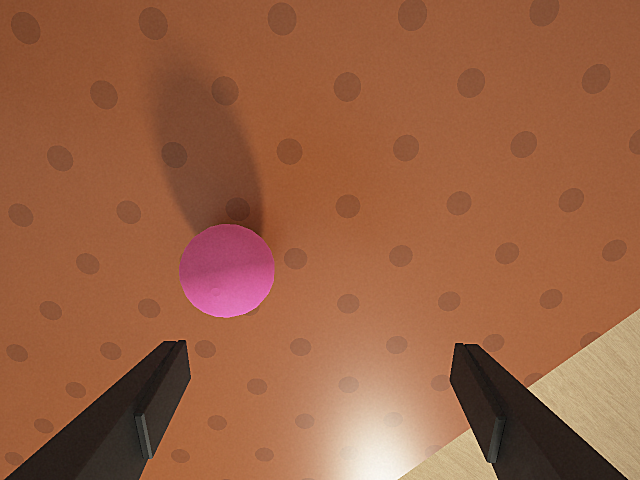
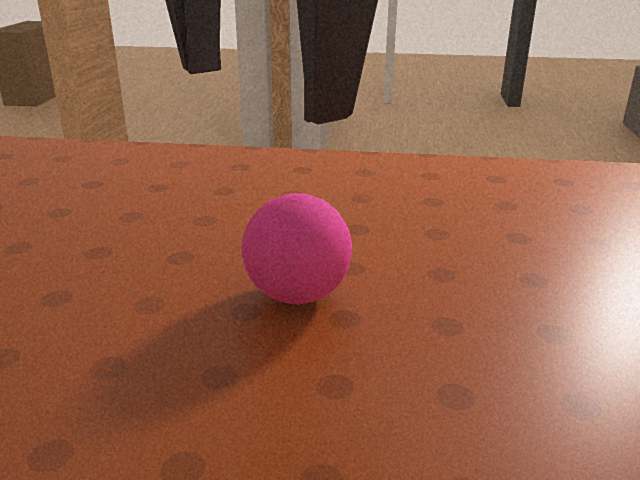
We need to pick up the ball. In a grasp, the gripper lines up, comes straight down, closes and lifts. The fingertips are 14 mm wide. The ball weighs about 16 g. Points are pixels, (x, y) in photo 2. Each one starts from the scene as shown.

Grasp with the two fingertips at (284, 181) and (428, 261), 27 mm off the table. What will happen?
A finger catches its edge, and pushes it aside.

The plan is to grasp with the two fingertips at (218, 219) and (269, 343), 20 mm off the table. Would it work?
No

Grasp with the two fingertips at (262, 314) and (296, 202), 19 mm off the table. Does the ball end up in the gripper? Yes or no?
Yes

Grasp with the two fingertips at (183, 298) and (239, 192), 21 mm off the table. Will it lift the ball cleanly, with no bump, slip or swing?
No.

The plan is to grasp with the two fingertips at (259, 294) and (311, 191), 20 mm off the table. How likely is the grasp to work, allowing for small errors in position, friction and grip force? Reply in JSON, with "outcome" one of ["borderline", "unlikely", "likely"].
{"outcome": "likely"}

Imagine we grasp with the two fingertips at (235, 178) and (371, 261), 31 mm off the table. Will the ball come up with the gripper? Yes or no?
No

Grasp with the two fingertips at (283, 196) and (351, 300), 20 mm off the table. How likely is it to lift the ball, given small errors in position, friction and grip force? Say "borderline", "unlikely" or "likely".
likely
